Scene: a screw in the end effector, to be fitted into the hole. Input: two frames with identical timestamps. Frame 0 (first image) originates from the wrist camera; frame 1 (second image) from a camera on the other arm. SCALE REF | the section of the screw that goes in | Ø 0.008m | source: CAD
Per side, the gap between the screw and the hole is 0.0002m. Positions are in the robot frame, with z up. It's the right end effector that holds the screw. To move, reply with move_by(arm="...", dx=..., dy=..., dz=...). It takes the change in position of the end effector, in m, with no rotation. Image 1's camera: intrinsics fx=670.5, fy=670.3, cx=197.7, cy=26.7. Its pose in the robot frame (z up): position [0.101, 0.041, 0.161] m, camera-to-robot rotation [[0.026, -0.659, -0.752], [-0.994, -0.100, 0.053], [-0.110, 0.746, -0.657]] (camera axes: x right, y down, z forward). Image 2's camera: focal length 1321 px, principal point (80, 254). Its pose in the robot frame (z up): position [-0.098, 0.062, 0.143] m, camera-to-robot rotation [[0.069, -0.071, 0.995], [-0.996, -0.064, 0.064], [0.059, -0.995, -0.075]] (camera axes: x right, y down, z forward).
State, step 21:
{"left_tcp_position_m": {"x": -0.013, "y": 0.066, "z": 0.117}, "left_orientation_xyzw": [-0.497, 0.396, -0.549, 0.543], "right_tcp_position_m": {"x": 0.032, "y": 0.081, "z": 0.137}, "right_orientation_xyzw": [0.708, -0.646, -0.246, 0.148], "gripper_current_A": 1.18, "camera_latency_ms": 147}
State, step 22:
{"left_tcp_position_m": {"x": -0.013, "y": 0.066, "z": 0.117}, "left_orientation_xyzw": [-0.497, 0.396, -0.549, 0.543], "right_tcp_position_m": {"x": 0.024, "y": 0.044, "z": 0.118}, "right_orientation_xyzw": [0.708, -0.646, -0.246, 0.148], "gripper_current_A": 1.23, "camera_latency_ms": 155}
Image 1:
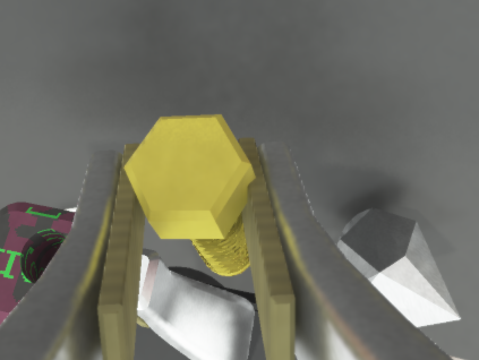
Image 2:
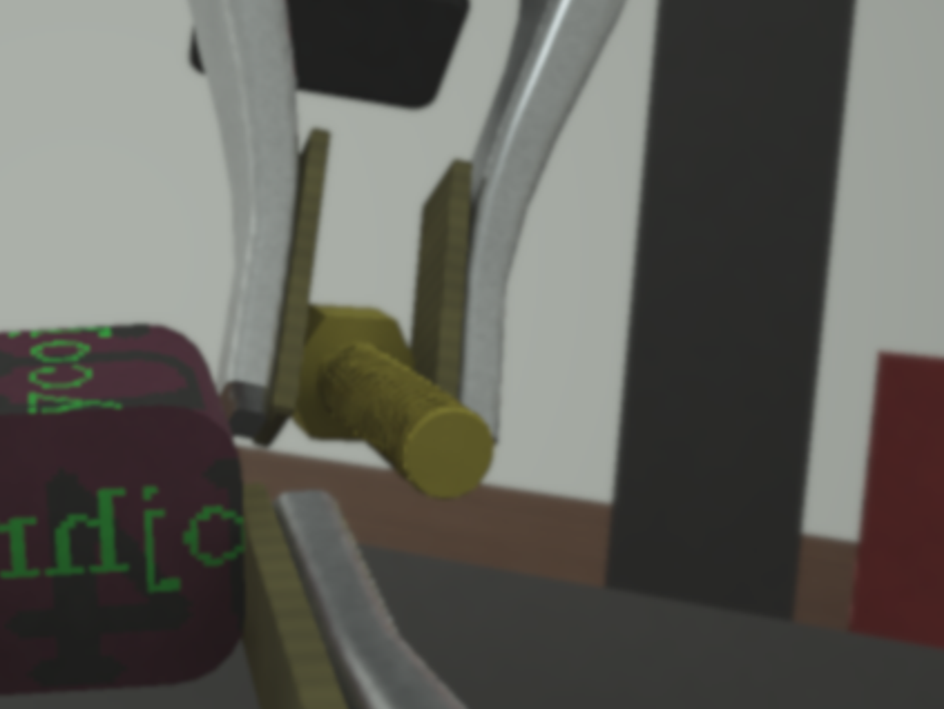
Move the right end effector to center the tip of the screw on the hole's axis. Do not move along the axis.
move_by(arm="right", dx=-0.003, dy=0.029, dz=0.002)
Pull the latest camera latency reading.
155 ms
